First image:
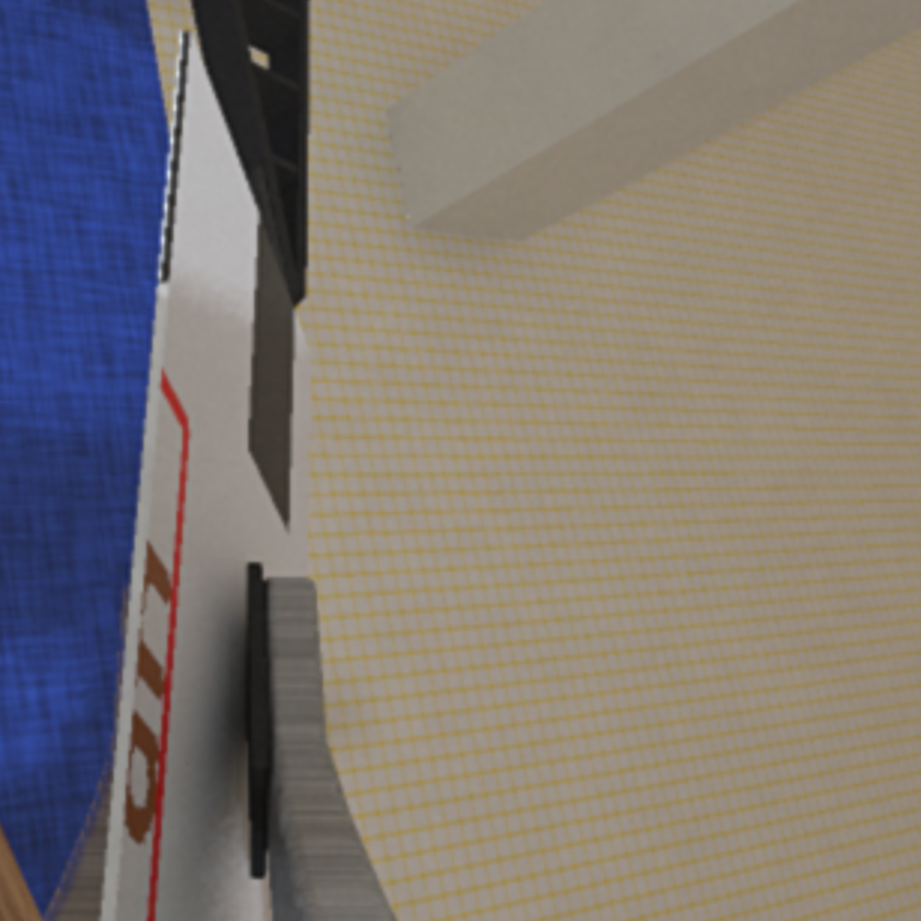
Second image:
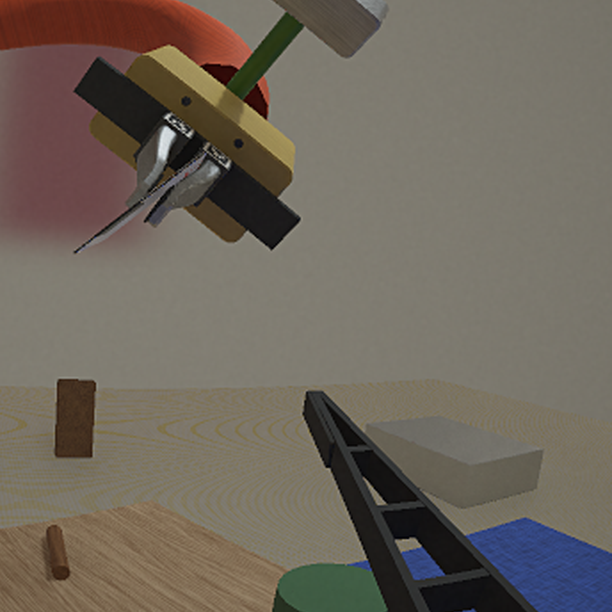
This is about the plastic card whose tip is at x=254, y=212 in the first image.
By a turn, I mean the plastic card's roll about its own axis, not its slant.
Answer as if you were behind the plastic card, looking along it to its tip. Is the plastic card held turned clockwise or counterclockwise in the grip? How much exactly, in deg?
Counterclockwise, 14 degrees
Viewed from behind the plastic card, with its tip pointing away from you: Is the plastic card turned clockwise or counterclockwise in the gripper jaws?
Counterclockwise
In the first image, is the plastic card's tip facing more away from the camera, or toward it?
Away
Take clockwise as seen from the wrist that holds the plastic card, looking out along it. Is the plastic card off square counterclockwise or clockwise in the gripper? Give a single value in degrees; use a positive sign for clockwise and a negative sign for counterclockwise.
-14
